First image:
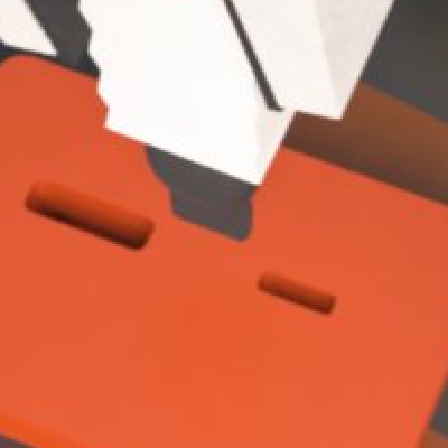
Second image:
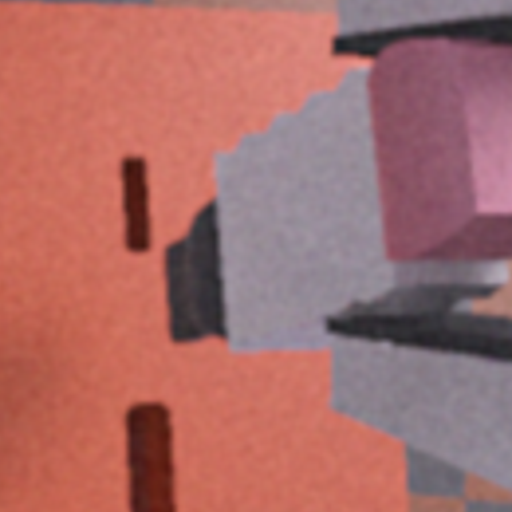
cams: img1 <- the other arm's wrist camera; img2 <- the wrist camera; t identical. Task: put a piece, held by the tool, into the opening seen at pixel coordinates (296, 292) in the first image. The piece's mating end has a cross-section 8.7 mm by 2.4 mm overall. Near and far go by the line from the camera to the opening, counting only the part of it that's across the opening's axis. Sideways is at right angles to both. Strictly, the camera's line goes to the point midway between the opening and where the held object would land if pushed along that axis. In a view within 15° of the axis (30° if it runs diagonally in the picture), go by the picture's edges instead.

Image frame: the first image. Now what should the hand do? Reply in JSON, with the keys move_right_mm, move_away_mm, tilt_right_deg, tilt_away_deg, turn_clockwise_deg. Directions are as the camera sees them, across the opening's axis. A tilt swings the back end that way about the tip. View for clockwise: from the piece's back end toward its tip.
{"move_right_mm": 8.5, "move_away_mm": -4.4, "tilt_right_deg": -1, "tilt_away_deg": 2, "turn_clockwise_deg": 0}
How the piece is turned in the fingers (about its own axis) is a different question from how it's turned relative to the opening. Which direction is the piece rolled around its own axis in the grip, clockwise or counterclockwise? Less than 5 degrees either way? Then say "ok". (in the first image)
ok
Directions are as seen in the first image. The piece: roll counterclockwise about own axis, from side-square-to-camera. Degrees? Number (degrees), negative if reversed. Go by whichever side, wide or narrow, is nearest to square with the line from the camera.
-29
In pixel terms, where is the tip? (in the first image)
(212, 221)
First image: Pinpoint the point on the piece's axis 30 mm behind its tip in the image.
(195, 42)
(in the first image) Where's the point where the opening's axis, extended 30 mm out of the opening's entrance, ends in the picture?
(296, 135)
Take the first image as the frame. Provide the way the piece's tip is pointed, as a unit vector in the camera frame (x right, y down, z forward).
[-0.01, 0.32, 0.95]
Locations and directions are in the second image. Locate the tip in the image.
(178, 295)
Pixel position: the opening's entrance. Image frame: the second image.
(136, 203)
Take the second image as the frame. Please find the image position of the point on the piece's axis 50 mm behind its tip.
(491, 151)
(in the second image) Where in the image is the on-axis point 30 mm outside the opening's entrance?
(271, 126)
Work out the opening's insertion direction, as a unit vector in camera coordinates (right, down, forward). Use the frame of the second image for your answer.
[-0.21, 0.24, 0.95]
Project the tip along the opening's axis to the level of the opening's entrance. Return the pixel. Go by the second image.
(141, 309)
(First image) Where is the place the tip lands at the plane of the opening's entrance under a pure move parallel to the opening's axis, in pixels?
(217, 262)
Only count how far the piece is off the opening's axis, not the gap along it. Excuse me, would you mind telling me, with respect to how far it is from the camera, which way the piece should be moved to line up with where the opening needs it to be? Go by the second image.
Farther from the camera
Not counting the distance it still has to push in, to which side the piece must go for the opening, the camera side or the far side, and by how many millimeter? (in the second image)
To the far side, 4 mm.
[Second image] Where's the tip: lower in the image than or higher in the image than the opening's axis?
Lower
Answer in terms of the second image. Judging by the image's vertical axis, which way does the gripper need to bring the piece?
Up
